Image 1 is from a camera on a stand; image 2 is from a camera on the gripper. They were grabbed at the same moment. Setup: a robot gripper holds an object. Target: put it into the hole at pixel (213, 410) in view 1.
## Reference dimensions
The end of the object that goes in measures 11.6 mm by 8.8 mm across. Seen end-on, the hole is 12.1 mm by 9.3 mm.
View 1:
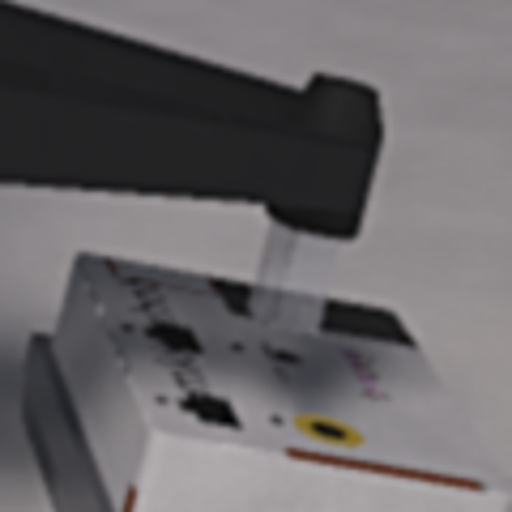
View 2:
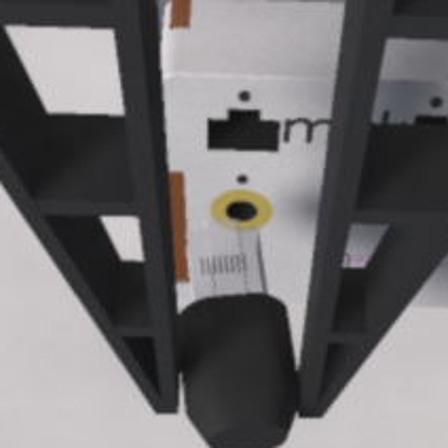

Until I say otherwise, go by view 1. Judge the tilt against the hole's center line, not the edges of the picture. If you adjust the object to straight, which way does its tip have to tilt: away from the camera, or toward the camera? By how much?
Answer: Away from the camera, 7.6 degrees
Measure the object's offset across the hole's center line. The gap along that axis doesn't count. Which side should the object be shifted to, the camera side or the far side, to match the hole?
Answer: The far side, 1.0 mm.
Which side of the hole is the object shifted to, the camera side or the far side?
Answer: The camera side, 1.0 mm.
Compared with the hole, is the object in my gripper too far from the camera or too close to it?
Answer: It's too close to the camera.
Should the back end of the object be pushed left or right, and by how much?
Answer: Right, 2.3°
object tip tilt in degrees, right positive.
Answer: 2.3
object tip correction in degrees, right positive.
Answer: -2.3
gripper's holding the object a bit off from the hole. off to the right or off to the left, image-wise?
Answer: to the right
